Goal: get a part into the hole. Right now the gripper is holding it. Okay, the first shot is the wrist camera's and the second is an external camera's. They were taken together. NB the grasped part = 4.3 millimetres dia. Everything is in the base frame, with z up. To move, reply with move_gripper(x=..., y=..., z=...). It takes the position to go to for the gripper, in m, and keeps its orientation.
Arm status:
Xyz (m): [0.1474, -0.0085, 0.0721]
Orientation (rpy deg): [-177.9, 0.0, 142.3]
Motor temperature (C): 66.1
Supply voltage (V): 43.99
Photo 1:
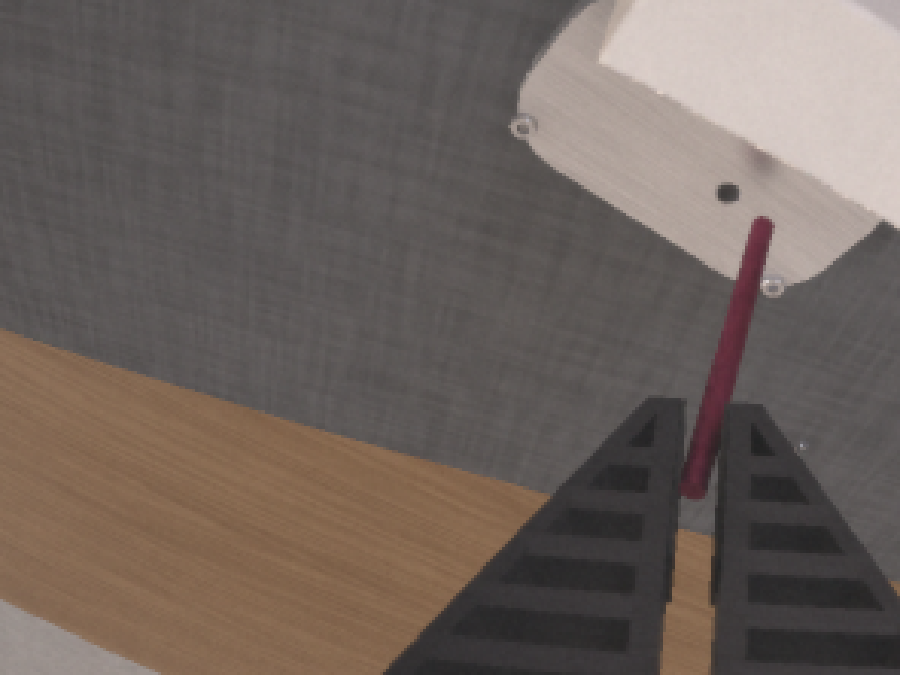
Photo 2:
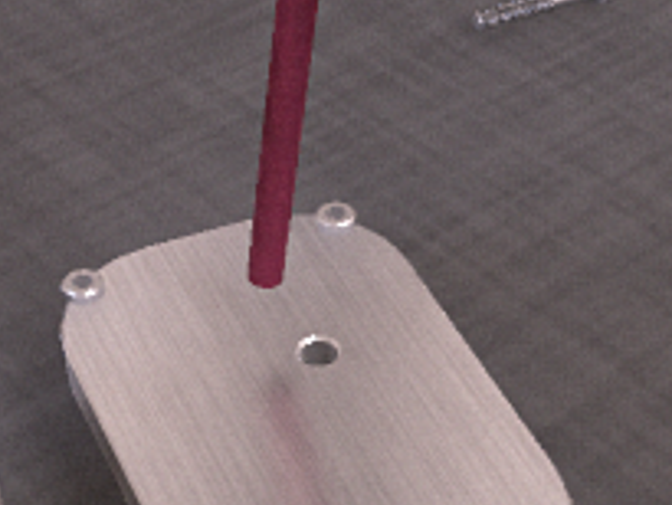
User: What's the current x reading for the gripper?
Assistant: 0.1474 m
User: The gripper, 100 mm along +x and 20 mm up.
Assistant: move_gripper(x=0.2474, y=-0.0085, z=0.0921)
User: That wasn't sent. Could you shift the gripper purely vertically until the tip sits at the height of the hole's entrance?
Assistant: move_gripper(x=0.1474, y=-0.0085, z=0.0633)
